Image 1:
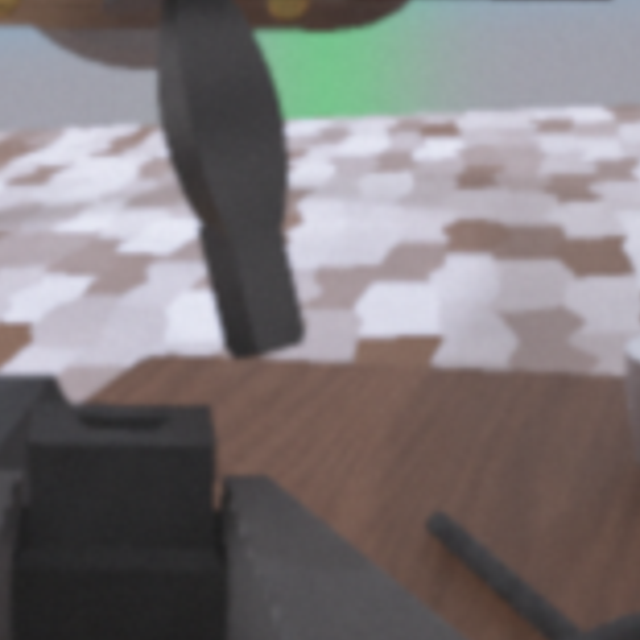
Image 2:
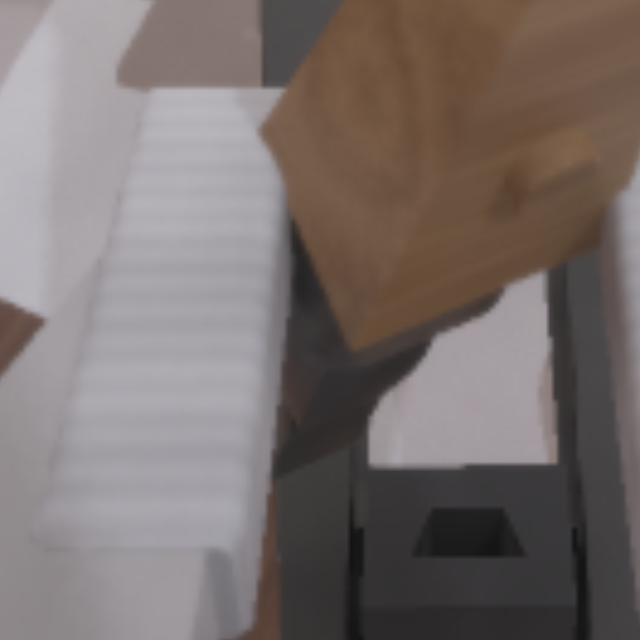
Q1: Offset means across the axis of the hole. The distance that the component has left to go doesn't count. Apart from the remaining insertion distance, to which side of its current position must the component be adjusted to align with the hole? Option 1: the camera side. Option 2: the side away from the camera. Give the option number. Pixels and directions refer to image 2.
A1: 1

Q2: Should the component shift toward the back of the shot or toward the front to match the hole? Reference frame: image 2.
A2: Toward the front

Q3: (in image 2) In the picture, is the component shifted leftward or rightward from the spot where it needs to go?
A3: It's shifted leftward.

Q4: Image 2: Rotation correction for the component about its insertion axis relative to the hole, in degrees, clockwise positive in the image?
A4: +29

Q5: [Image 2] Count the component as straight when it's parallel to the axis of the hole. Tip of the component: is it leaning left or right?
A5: Left.

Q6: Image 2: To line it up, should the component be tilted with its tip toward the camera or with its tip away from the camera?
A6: Tilt it 15° with its tip toward the camera.

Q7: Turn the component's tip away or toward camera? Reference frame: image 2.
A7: toward
